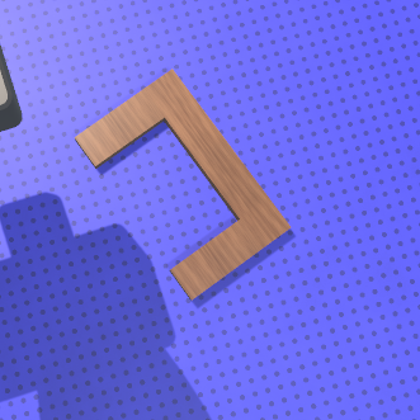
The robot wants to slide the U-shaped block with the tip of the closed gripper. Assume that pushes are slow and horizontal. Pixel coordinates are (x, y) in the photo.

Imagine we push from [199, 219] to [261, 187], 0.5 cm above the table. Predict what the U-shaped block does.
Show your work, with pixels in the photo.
In the photo, it goes mostly right.
The center of mass is at [193, 174].
The push's line passes below the center of mass.
Pushing right, below the center of mass, turns it counterclockwise.
Answer: It slides, and turns counterclockwise by about 20° (seen from above).
